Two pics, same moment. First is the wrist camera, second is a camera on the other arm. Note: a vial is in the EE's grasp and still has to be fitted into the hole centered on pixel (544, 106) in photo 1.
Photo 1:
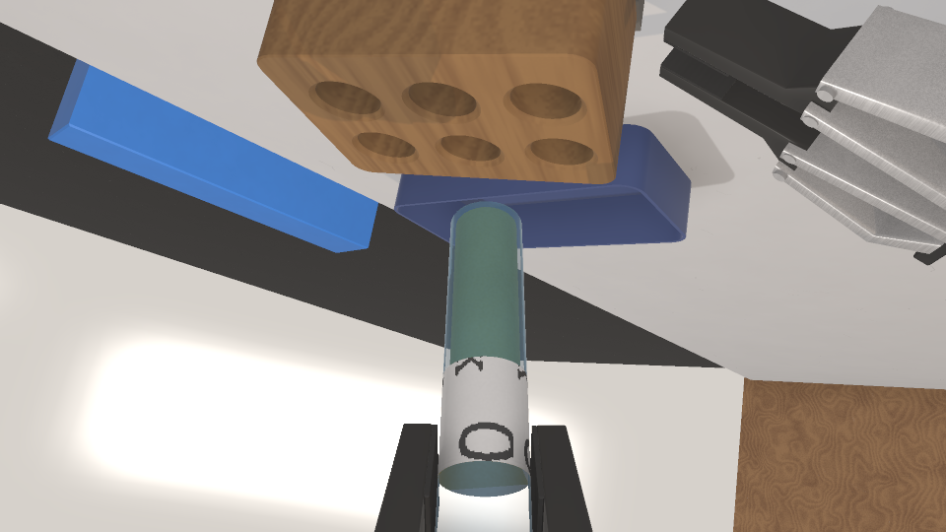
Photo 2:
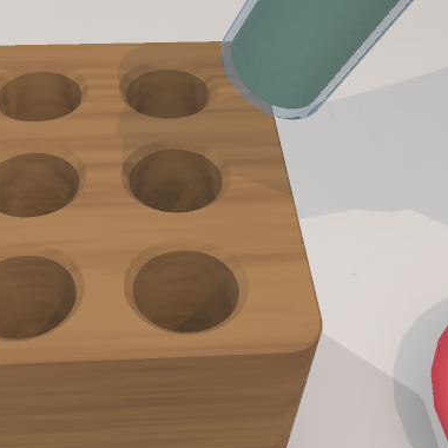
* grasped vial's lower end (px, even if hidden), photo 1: (486, 223)
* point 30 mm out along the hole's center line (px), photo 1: (531, 188)
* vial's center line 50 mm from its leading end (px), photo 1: (485, 368)
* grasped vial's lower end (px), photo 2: (271, 73)
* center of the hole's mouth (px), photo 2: (186, 283)
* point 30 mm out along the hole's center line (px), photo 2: (191, 183)
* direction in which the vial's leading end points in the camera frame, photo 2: [-0.37, 0.38, 0.85]
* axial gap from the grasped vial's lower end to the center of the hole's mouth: 48.3 mm
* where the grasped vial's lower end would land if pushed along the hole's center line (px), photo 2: (245, 254)
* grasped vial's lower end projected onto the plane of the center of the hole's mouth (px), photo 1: (511, 82)

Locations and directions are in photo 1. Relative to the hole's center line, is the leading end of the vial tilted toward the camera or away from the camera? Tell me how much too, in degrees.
away, 23.6 degrees

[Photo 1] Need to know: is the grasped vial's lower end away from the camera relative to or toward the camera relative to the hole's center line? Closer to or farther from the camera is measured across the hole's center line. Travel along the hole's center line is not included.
toward

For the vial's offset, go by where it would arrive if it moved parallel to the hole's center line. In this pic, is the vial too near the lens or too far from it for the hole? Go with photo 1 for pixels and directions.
Too near

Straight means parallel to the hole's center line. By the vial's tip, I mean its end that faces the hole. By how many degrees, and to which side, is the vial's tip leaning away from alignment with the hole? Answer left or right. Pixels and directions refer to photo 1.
7.9 degrees, left

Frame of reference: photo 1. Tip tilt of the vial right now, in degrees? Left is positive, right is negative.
+7.9°
